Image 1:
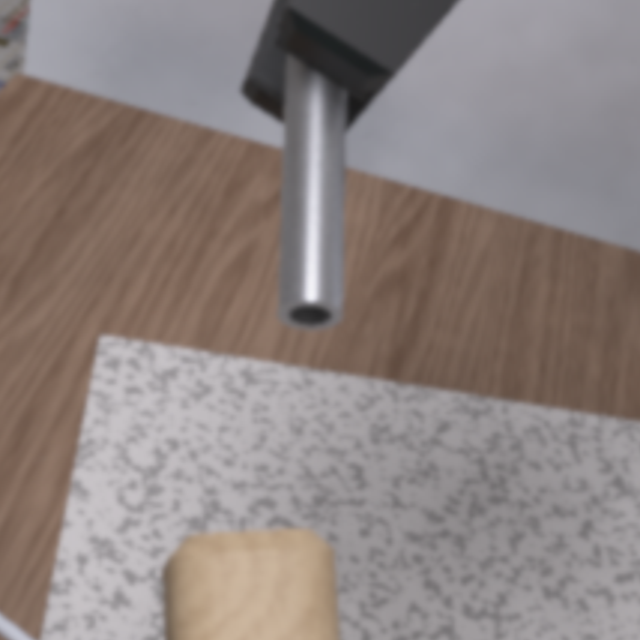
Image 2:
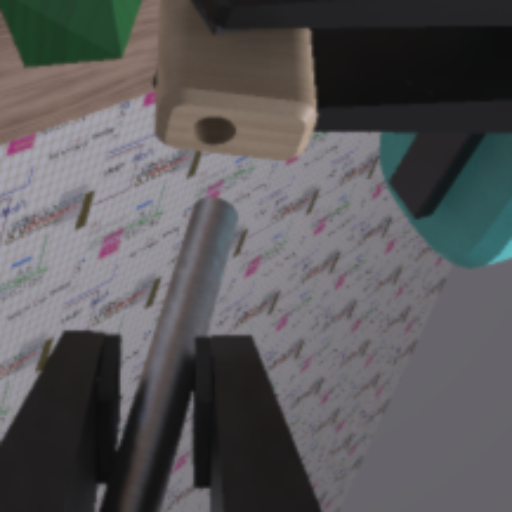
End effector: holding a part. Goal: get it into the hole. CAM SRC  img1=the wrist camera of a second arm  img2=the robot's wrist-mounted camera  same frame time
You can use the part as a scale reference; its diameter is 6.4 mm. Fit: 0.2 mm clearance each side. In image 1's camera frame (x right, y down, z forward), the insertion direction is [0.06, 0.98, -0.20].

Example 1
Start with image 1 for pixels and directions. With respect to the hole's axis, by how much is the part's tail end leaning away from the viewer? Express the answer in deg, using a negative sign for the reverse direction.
14
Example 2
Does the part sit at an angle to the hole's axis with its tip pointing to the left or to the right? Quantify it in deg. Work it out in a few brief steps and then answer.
Tip at (309, 315)
20 mm back along its center line: (314, 141)
If it were straight, that would be at (297, 119)
The difference has a component of 16.8 px to the right
At about 9.86 px/mm, that's 16.8 / 9.86 = 1.7 mm
Its tail end leans asin(1.7 / 20) = 5° that way, so its tip points to the left
Answer: 5 degrees left
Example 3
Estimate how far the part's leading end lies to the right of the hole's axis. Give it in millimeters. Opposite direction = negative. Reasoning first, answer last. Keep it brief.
Tip at (309, 315), hole at (239, 544)
Gap along the axis ≈ 21.7 mm
Pushed straight in, it lands at (323, 541)
Its miss has a component of 84.0 px to the right
Scale that way ≈ 10.73 px/mm
Offset = 84.0 / 10.73 = 7.8 mm
Answer: 7.8
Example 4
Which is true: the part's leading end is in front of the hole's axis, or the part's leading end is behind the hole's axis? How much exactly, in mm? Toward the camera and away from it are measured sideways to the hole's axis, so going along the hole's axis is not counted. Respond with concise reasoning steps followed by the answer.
Image 1: tip at (309, 315), hole at (239, 544)
Image 2: tip at (215, 214), hole at (213, 130)
Let g be the gap along the axis, d the offset away from image 1's camera, and s the offset to the right in image 1
s ≈ 7.8 mm
In image 1 it looks 21.5 mm out along the axis: 1.0 g - 0.08 d = 21.5
In image 2 it looks 0.2 mm across the axis (right is positive): -0.96 d + 0.29 s = 0.2
Solving: g = 21.7 mm, d = 2.1 mm
Answer: 2.1 mm behind
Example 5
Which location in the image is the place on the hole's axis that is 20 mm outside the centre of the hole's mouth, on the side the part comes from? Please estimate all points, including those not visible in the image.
(229, 332)
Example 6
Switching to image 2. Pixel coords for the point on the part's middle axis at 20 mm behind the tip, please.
(182, 328)
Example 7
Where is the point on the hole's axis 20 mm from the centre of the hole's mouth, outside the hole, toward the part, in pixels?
(214, 238)
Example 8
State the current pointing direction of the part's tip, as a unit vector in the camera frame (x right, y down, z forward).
[0.25, -0.60, 0.76]
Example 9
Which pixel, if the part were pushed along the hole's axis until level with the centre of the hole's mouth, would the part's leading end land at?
(214, 95)
